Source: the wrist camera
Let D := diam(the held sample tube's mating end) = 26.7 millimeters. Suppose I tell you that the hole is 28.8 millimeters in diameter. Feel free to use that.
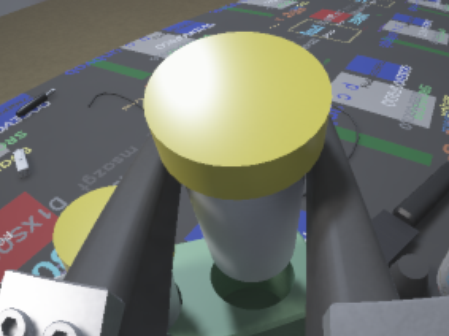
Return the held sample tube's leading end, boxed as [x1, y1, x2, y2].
[213, 208, 290, 278]
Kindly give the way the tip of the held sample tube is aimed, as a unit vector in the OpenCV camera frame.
[-0.02, 0.63, 0.77]
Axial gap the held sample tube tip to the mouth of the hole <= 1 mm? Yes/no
No
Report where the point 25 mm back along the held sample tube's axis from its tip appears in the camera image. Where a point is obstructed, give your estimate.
(247, 204)
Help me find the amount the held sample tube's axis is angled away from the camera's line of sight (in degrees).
22.8
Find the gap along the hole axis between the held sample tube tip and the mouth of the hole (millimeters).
16.4
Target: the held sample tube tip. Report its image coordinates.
(252, 242)
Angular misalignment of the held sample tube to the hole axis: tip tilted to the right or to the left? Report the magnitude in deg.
2.6° right
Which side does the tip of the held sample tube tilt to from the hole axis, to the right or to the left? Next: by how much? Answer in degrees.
2.6° right
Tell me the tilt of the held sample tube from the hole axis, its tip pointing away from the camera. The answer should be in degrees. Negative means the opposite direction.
18.3
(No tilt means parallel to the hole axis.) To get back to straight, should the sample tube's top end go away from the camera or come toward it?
Away
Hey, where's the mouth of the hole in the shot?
(252, 274)
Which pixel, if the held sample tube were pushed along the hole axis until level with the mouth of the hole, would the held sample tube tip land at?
(251, 273)
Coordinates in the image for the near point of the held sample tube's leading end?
(252, 278)
